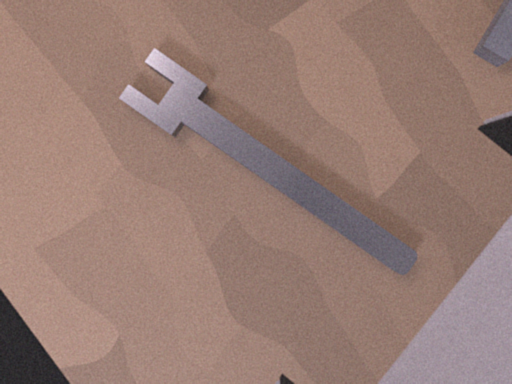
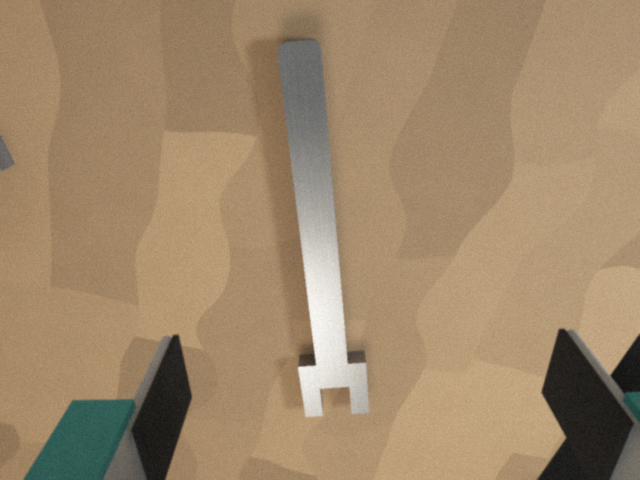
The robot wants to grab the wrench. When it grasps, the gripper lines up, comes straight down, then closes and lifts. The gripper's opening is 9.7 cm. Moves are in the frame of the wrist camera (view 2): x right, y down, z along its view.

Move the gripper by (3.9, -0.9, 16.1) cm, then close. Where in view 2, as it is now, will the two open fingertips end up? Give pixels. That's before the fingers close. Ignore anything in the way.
(324, 279) and (482, 277)

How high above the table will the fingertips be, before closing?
0.4 cm

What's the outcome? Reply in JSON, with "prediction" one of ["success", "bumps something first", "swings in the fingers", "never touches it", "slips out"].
{"prediction": "bumps something first"}

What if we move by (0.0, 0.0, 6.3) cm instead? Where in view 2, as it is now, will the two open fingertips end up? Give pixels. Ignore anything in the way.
(231, 324) and (471, 320)

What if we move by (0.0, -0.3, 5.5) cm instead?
(227, 318) and (478, 314)

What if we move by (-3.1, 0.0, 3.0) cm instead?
(121, 341) and (411, 337)

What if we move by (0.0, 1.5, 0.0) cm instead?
(186, 420) and (548, 415)

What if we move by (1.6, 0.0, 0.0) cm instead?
(244, 366) and (607, 361)

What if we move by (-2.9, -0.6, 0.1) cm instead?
(78, 345) and (438, 339)
